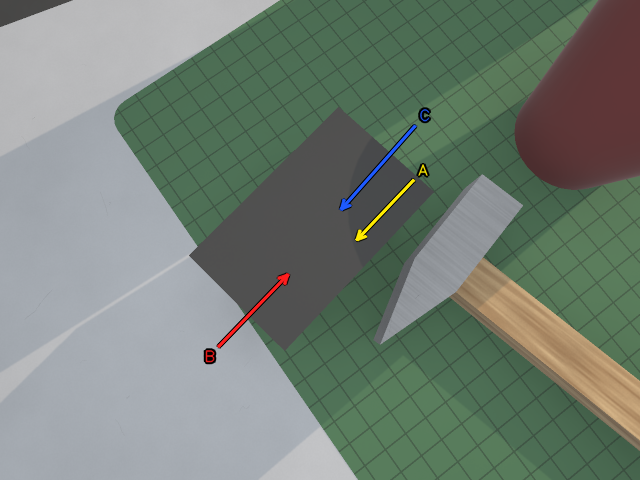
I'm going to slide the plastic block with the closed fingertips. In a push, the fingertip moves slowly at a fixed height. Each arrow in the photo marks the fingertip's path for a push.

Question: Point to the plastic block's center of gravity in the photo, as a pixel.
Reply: (314, 237)
